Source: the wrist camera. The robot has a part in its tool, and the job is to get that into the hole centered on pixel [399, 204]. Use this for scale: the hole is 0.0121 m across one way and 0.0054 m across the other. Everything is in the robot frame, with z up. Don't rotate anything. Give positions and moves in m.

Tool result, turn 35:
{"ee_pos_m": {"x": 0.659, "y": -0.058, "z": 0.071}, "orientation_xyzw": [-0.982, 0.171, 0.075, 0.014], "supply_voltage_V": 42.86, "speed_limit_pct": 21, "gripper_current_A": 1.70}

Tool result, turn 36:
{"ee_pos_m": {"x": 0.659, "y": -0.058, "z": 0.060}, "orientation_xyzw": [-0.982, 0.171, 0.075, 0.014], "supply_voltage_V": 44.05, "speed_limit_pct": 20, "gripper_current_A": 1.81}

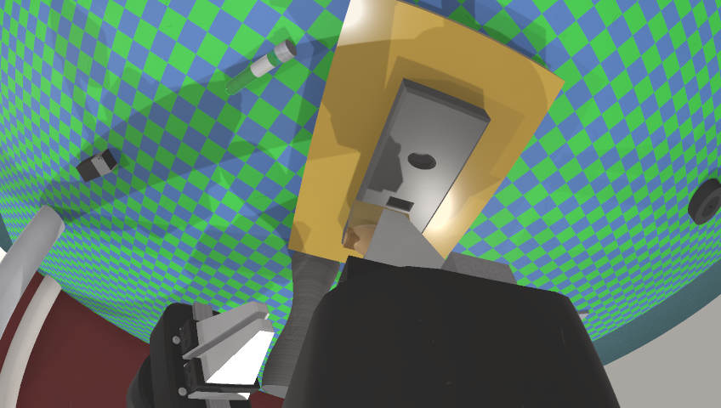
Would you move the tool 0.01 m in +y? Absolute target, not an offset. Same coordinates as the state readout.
{"x": 0.659, "y": -0.048, "z": 0.060}
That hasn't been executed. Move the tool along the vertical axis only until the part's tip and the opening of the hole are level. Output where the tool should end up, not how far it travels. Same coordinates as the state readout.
{"x": 0.659, "y": -0.058, "z": 0.053}
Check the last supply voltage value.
44.05 V
